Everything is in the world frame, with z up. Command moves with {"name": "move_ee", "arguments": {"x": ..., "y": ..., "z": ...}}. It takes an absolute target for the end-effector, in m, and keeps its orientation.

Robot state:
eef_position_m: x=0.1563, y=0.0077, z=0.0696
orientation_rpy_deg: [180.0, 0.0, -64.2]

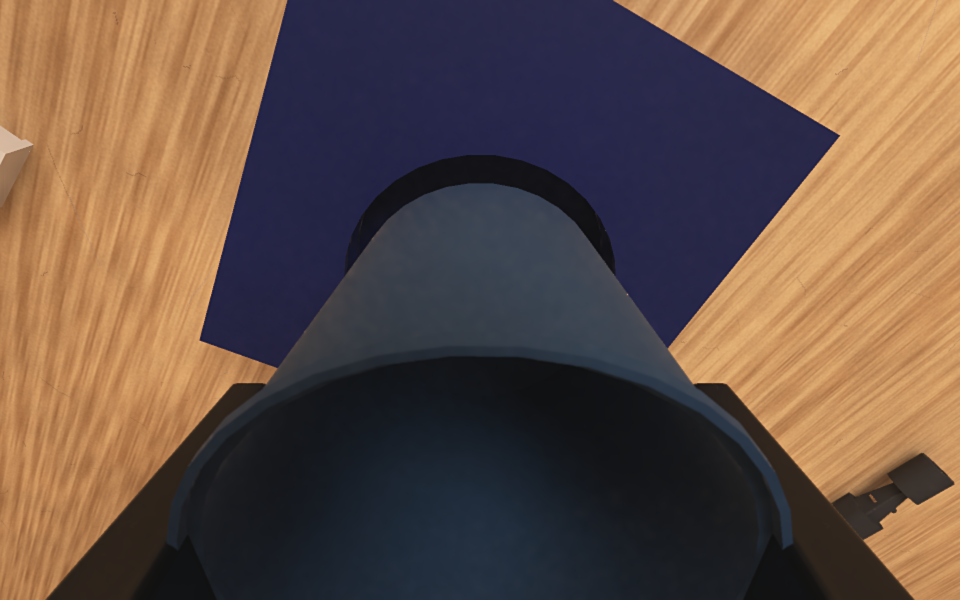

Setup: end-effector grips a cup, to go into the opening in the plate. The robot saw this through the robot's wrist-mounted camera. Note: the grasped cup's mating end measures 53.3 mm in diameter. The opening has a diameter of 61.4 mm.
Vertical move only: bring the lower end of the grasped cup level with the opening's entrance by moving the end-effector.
{"name": "move_ee", "arguments": {"x": 0.1563, "y": 0.0077, "z": 0.0641}}
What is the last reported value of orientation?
[180.0, 0.0, -64.2]
